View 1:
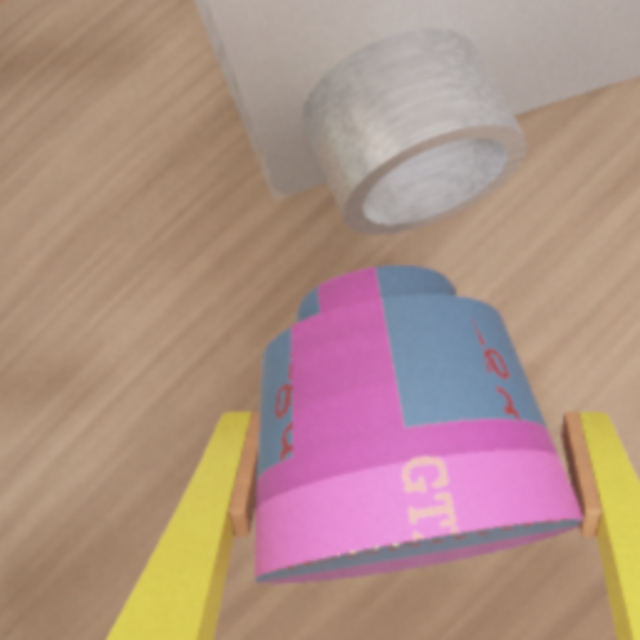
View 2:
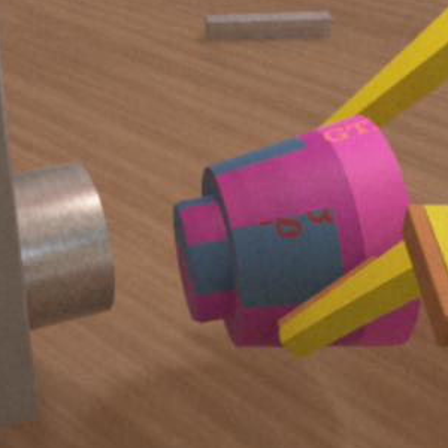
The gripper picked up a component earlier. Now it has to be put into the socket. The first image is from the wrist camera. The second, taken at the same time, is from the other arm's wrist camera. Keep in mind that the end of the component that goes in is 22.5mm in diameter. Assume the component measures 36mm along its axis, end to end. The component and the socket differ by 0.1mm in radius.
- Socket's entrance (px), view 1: (436, 183)
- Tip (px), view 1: (375, 299)
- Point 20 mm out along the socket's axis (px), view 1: (491, 303)
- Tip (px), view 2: (184, 262)
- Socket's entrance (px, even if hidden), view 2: (89, 236)
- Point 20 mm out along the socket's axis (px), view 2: (186, 215)
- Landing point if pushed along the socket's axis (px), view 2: (115, 279)
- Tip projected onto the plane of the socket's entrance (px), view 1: (341, 219)
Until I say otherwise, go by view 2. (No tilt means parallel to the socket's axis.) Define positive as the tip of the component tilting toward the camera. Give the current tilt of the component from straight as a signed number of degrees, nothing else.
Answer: -12
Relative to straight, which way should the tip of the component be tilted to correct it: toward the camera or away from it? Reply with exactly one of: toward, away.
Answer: toward
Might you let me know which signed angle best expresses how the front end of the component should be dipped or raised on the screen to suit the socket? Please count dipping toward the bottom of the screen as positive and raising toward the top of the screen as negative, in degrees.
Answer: +3°
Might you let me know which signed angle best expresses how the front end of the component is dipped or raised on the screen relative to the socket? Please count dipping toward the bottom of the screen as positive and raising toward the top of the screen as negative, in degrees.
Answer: -3°
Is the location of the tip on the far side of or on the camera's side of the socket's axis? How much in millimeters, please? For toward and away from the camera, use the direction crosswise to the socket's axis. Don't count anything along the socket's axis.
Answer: 11.9 mm to the camera's side
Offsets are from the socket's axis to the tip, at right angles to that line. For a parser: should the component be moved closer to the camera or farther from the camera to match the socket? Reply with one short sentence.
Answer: It should be moved farther from the camera.
